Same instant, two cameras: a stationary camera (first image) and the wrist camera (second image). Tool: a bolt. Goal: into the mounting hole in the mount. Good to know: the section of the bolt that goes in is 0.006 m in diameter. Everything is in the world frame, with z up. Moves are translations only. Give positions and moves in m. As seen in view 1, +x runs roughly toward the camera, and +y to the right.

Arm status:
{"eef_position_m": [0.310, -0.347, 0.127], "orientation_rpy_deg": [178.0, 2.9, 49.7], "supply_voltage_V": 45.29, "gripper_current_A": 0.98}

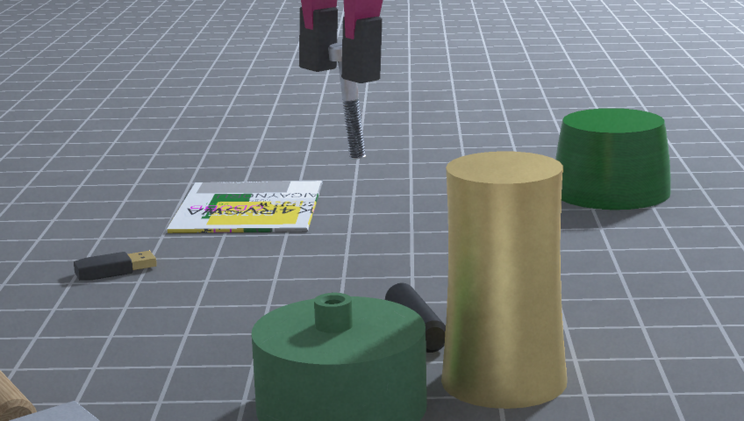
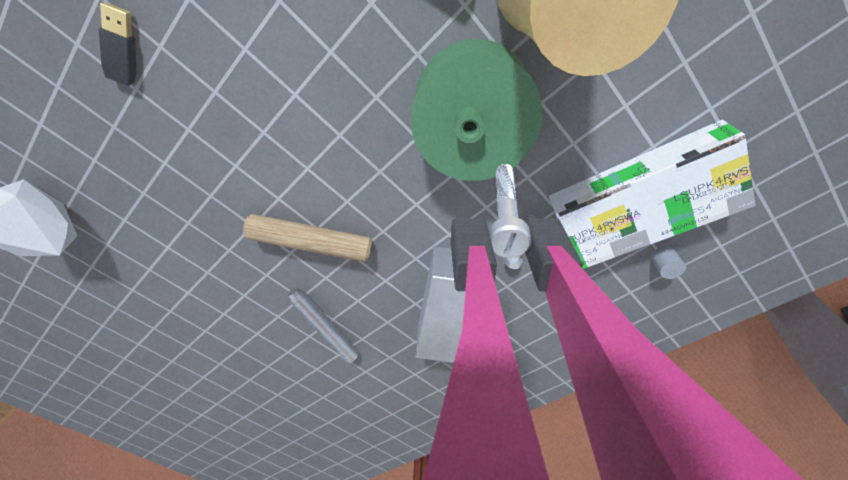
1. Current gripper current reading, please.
0.98 A

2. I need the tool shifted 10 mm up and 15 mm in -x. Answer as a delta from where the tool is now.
[-0.015, 0.000, 0.010]

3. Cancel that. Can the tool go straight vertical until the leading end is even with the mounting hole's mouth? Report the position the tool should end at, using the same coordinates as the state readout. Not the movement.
[0.310, -0.347, 0.073]
